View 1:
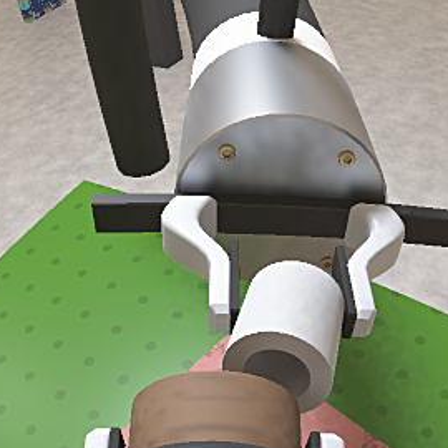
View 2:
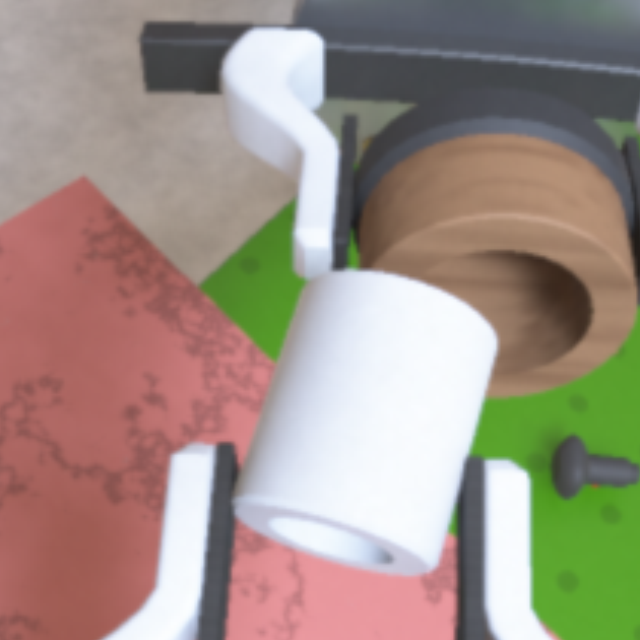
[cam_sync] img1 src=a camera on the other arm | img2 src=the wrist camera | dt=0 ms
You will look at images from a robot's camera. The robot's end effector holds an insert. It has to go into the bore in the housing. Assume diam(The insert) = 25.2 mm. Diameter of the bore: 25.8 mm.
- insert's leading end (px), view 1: (276, 375)
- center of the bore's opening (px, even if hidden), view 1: (215, 411)
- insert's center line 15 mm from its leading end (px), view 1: (287, 334)
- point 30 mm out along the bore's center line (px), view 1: (218, 304)
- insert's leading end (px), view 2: (398, 322)
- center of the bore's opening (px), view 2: (497, 316)
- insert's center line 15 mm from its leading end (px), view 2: (364, 432)
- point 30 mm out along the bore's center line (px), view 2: (505, 513)
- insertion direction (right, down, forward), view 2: [0.02, -0.83, 0.56]
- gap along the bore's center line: 7 mm
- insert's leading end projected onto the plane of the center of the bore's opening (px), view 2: (399, 283)
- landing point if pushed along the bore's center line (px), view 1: (277, 402)

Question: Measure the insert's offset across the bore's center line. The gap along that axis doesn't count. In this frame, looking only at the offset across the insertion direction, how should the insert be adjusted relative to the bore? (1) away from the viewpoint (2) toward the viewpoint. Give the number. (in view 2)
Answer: 1

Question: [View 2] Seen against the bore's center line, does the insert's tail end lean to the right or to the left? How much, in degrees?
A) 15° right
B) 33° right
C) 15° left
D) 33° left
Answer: C

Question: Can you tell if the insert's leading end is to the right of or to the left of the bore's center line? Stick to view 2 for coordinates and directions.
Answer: left

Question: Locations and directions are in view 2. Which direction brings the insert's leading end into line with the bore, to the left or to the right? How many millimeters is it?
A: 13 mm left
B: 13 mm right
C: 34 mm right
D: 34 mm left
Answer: B

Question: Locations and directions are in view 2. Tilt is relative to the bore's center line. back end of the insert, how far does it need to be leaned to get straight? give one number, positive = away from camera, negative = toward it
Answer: -15°

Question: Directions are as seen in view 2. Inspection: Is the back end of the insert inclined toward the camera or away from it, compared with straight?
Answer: The back end is inclined 15° away from the camera.

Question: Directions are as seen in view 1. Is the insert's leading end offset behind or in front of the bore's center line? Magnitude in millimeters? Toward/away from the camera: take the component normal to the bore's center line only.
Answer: 5 mm in front

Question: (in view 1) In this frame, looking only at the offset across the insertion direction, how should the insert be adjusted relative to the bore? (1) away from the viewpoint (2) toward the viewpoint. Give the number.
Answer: 1
